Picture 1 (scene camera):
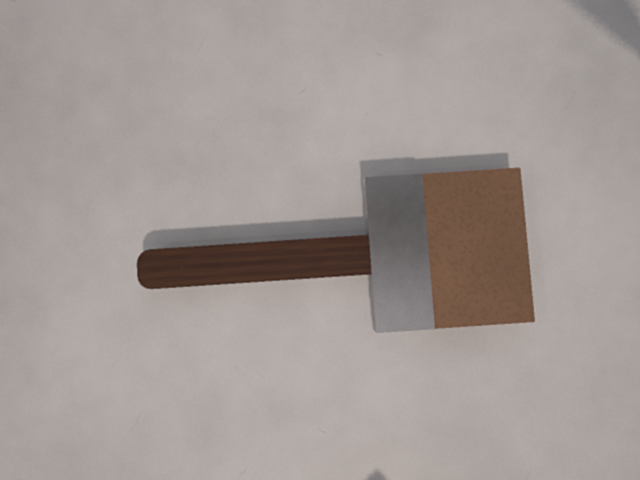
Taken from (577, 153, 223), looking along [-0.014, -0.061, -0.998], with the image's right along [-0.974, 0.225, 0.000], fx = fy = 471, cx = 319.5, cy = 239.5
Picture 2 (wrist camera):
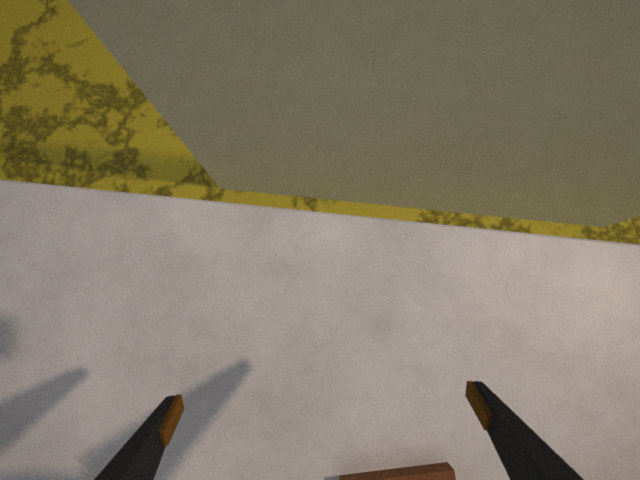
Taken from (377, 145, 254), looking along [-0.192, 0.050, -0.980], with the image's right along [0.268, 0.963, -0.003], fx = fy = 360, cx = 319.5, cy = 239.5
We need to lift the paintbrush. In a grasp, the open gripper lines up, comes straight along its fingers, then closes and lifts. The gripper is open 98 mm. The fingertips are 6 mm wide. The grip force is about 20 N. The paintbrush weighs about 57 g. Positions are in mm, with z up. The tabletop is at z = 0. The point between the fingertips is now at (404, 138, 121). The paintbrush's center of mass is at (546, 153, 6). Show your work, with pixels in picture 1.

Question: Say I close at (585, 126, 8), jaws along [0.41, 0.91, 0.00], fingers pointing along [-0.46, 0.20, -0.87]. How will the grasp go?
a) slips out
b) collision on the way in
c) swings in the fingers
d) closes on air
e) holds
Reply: Open fingertips: (268, 321) and (309, 112)
Their height above the table: 8 mm
Way in: clear.
The fingers overlap it by 6 mm from their tips.
Width at the pads: 17 mm
Once gripped, the pads press on it head-on.
Weight: about 57 g
Center of mass: (384, 253)
The pads can hold that.
Answer: e
